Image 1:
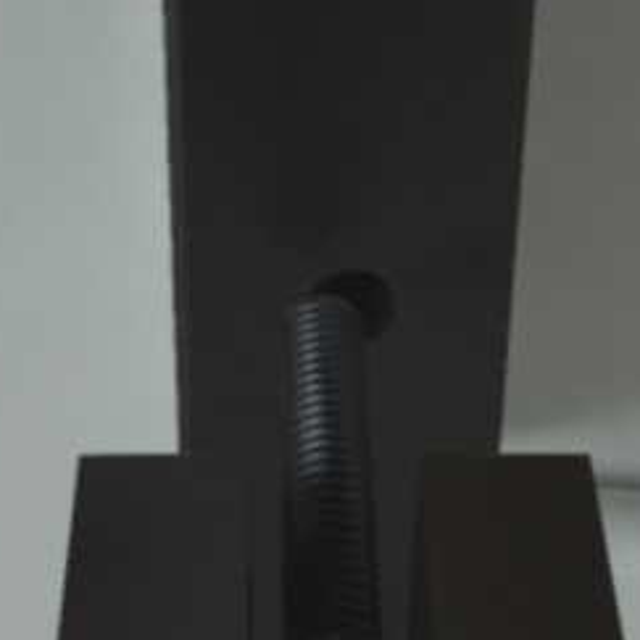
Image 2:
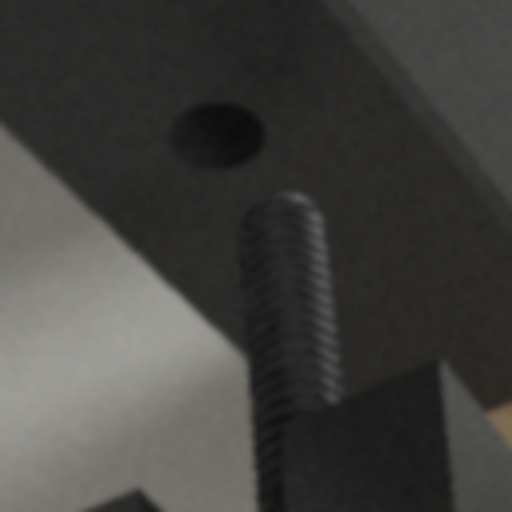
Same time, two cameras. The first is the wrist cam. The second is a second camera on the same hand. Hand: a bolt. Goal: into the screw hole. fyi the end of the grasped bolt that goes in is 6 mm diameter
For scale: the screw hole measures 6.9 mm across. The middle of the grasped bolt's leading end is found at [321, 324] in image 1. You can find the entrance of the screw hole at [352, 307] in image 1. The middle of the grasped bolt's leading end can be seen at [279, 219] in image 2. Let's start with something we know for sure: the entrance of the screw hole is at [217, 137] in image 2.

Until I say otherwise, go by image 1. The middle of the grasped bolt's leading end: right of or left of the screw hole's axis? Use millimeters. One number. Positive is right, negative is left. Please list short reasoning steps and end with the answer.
Tip at [321, 324], screw hole at [352, 307]
Gap along the axis ≈ 6.7 mm
Pushed straight in, it lands at [317, 273]
Its miss has a component of 31.1 px left
Scale that way ≈ 13.09 px/mm
Offset = 31.1 / 13.09 = 2.4 mm
Answer: -2.4
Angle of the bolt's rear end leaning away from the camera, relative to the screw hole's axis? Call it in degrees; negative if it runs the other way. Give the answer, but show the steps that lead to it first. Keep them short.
If it were straight, the bolt would be seen about 35° from end-on
It's seen about 36° from end-on
Its rear end leans 36 - 35 = 1° away from the camera, so its tip points towards the camera
Answer: 1
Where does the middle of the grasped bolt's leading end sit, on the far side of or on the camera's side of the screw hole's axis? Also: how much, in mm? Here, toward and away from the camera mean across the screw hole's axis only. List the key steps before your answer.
Image 1: tip at [321, 324], screw hole at [352, 307]
Image 2: tip at [279, 219], screw hole at [217, 137]
Let g be the gap along the axis, d the offset away from image 1's camera, and s the offset to the right in image 1
s ≈ -2.4 mm
In image 1 it looks 1.0 mm out along the axis: 0.57 g + 0.82 d + 0.01 s = 1.0
In image 2 it looks 5.7 mm out along the axis: 0.71 g - 0.56 d + 0.42 s = 5.7
Solving: g = 6.7 mm, d = -3.4 mm
Answer: Camera's side, 3.4 mm
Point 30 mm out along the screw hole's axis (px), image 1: [383, 581]
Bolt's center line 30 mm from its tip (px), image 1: [332, 629]
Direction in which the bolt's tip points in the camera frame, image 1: [0.00, -0.52, 0.86]
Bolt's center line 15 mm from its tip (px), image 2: [295, 392]
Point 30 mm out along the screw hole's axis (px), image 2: [232, 501]
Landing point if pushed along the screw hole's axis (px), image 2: [274, 148]
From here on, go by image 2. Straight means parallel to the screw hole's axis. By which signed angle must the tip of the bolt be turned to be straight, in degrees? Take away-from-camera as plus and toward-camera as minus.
-2°
